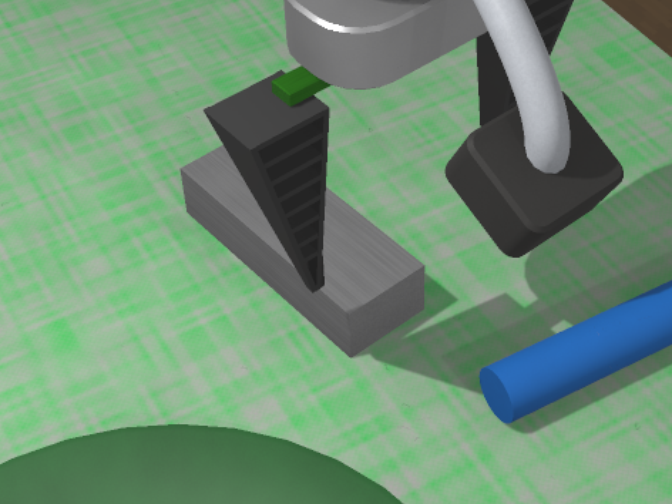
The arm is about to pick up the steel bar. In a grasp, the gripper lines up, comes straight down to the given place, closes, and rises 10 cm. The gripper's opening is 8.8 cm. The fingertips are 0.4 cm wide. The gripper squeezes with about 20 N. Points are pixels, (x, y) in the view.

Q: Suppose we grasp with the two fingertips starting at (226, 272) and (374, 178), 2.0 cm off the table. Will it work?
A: Yes
